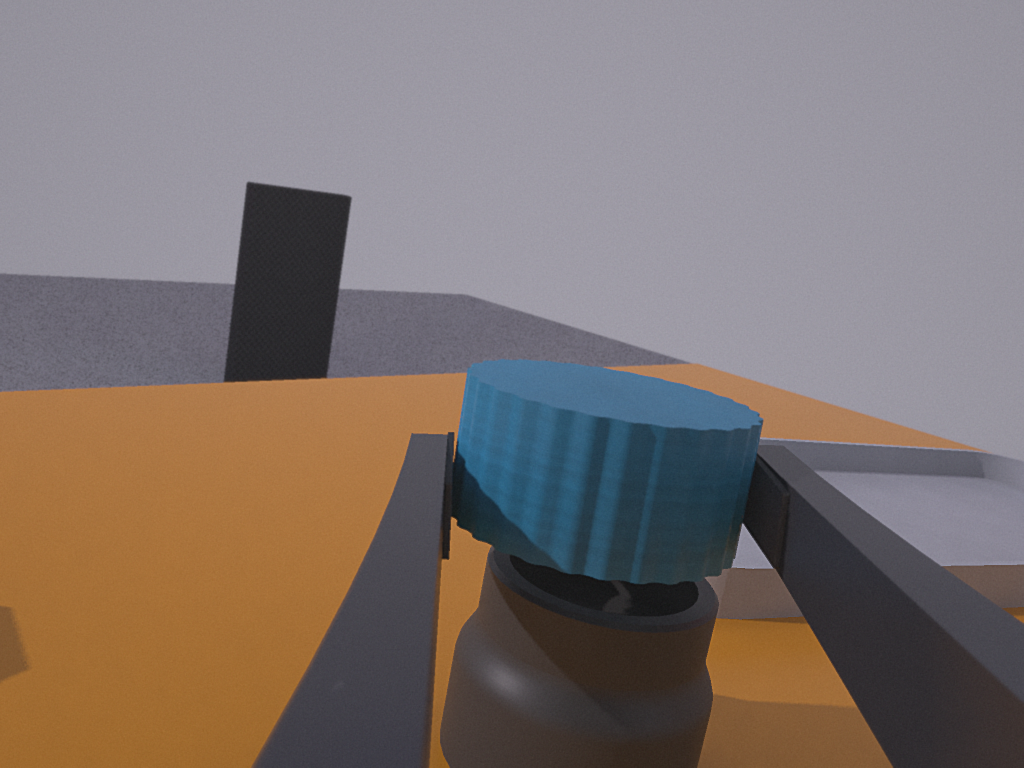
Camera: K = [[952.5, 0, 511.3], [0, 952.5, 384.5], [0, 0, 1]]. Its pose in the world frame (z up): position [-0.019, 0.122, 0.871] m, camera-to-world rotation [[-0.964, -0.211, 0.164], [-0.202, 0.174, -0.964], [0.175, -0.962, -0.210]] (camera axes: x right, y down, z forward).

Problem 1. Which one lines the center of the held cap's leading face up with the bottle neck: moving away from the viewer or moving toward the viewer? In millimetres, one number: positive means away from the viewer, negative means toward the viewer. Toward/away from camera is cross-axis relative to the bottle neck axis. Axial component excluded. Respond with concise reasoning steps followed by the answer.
Leading end at (589, 525), bottle neck at (603, 570)
Gap along the axis ≈ 8.8 mm
Pushed straight on, it lands at (579, 576)
Its miss has a component of 10.7 px toward the viewer
Scale that way ≈ 2.34 px/mm
Offset = 10.7 / 2.34 = 4.6 mm
=> 4.6
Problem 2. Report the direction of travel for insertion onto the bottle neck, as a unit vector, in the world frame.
[0.00, 0.00, -1.00]
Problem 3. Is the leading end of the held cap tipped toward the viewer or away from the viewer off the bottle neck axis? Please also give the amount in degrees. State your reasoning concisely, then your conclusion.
Leading end at (589, 525)
20 mm back along its center line: (611, 403)
If it were straight, that would be at (614, 405)
The difference has a component of 0.9 px away from the viewer
At about 1.35 px/mm, that's 0.9 / 1.35 = 0.7 mm
Its top leans asin(0.7 / 20) = 2° that way, so its leading end points toward the viewer
=> 2° toward
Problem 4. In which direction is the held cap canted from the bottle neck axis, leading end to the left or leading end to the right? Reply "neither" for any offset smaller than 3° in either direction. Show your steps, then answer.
Leading end at (589, 525)
20 mm back along its center line: (611, 403)
If it were straight, that would be at (614, 405)
The difference has a component of 3.5 px to the left
At about 6.48 px/mm, that's 3.5 / 6.48 = 0.5 mm
Its top leans asin(0.5 / 20) = 1° that way, so its leading end points to the right
=> neither
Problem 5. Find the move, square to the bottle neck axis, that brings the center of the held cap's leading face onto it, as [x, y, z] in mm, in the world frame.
[-3.4, -4.7, 0.0]
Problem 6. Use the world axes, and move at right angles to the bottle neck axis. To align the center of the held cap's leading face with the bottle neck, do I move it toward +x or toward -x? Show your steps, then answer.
Move to the right ≈ 3.6 mm, along [-1.00, -0.04, 0.00]
Move away from the viewer ≈ 4.6 mm, along [0.04, -1.00, 0.00]
x: 3.6 × -1.0 + 4.6 × 0.04 = -3.4 mm
=> -x
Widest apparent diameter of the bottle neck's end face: 227 px
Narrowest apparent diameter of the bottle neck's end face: 85 px
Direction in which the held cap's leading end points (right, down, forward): [-0.15, 0.97, 0.18]
